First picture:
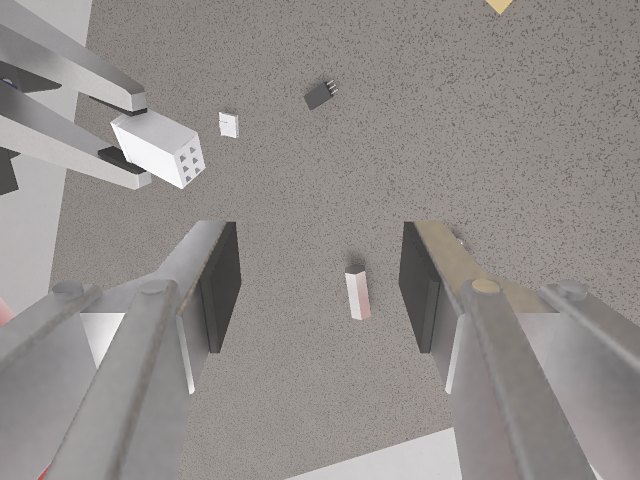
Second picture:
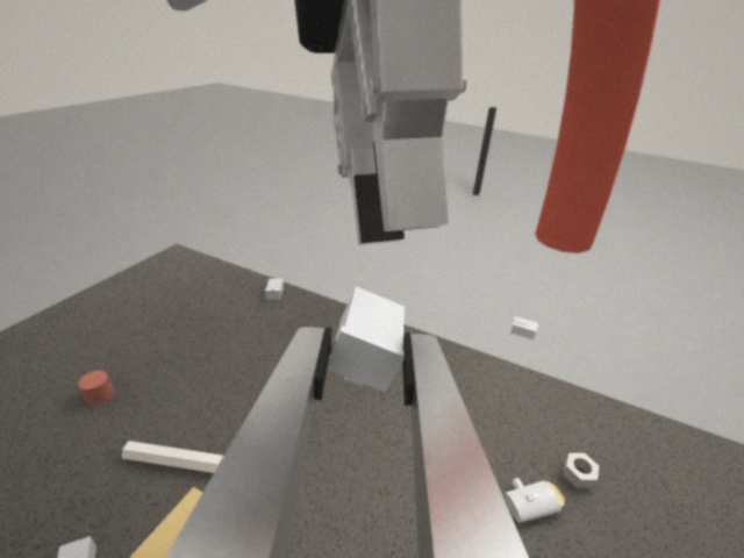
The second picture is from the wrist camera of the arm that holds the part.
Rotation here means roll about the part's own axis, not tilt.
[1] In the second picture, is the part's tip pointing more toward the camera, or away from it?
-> away
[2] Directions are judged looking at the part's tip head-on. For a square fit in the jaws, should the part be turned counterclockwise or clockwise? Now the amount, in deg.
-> clockwise, 19 degrees
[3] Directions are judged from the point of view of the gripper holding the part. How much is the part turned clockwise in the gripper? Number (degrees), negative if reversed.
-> 19
